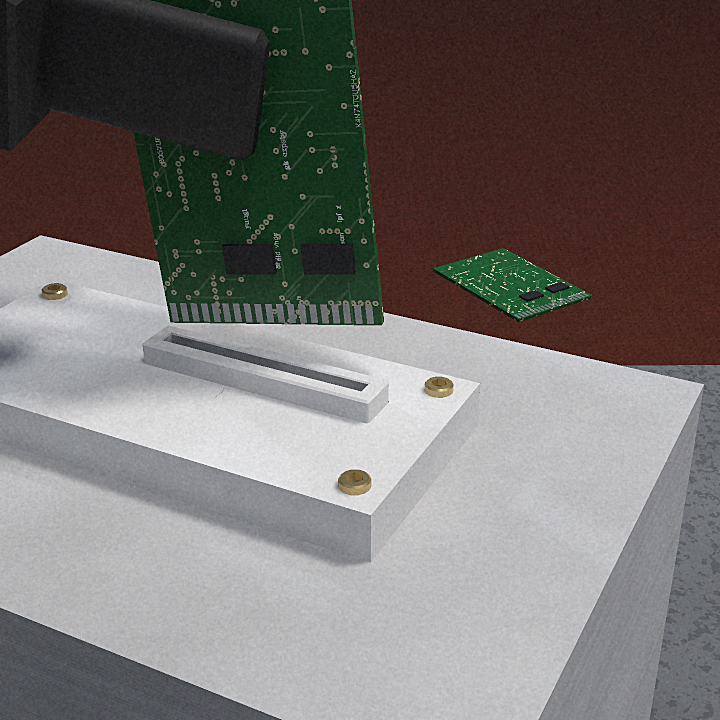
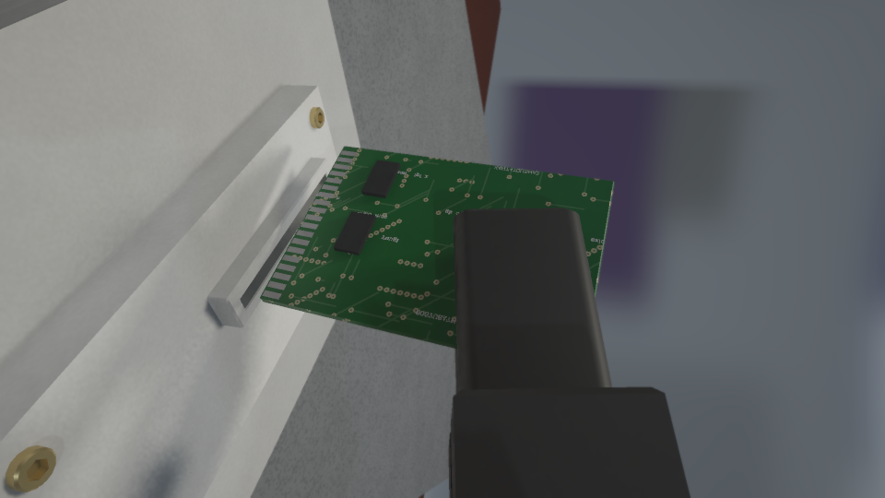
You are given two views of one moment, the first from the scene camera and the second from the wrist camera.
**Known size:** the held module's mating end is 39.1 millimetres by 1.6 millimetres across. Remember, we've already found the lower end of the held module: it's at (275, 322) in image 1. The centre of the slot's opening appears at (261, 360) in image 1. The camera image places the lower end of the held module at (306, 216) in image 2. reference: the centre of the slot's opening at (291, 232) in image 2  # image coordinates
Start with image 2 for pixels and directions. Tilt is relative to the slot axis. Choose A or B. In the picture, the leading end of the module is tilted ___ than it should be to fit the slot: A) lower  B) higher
B
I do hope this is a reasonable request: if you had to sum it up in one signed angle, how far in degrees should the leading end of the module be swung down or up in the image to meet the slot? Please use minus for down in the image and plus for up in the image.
-4°
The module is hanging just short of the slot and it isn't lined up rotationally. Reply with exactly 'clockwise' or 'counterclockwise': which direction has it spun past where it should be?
counterclockwise
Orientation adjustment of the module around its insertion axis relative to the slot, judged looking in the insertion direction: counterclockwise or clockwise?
clockwise
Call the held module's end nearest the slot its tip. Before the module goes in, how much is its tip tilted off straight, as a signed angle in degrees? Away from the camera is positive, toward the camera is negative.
+4°
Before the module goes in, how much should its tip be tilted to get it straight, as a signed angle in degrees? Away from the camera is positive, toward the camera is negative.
-4°
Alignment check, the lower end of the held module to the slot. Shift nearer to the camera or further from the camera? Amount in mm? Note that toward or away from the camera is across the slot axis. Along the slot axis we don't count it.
further, 3.4 mm
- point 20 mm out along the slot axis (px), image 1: (256, 255)
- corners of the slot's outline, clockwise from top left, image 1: (162, 339), (171, 333), (368, 383), (360, 390)
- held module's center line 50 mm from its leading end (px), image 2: (552, 261)
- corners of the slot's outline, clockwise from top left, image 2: (326, 173), (328, 182), (246, 309), (240, 299)
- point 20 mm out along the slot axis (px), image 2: (379, 241)
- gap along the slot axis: 5.1 mm
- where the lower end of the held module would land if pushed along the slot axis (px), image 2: (284, 214)
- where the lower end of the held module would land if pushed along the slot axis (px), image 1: (276, 348)
